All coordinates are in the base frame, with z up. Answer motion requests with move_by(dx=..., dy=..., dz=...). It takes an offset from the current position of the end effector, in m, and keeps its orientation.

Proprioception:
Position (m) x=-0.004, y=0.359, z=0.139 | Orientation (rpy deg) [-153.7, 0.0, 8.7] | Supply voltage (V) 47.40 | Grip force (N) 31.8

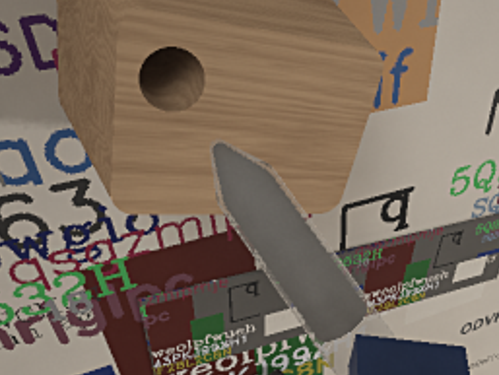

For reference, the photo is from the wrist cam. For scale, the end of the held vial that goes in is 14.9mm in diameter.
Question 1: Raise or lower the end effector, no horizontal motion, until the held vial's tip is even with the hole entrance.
move_by(dx=0.000, dy=0.000, dz=-0.024)
